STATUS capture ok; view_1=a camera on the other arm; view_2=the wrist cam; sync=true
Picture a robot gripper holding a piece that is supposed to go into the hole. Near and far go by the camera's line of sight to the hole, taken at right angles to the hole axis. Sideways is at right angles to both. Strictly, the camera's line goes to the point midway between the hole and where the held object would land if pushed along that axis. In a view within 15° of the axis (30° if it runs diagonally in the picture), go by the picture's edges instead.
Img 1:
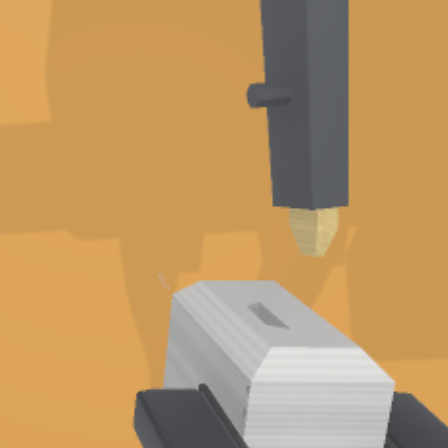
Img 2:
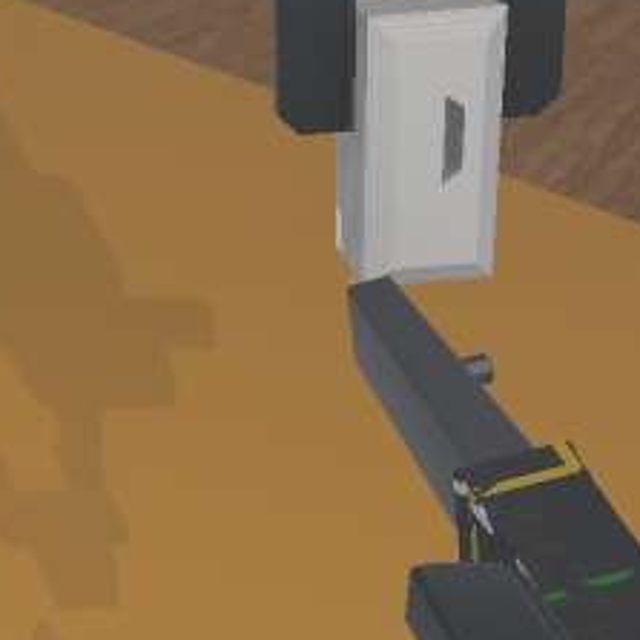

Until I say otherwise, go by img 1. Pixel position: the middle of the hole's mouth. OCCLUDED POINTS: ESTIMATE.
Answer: x=265, y=315
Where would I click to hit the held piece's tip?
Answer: x=310, y=255
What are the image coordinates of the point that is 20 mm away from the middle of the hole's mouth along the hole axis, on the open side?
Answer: x=291, y=113
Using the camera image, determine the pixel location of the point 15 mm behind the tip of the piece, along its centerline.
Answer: x=306, y=120
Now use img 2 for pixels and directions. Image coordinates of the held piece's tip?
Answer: x=354, y=294
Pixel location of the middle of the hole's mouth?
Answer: x=453, y=139
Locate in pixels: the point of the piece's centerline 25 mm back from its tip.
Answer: x=447, y=425
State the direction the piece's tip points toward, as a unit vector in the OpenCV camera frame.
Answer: [-0.12, -0.54, 0.83]
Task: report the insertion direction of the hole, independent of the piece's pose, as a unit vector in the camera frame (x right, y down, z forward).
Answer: [0.01, -0.43, 0.90]
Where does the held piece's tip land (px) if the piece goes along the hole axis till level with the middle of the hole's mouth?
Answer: x=349, y=286
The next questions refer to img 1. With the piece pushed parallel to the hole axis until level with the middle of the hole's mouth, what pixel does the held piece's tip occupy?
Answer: x=307, y=277
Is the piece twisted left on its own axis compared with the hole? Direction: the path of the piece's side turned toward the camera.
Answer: no
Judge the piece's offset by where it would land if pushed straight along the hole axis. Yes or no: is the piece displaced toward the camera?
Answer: No
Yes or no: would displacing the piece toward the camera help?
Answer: Yes
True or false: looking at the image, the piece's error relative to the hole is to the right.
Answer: True
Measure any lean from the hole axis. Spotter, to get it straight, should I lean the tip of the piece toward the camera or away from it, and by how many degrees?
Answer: Away from the camera, 4.8°
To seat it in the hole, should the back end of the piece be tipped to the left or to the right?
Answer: right
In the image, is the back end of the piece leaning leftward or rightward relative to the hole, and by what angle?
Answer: Leftward, 9.1°
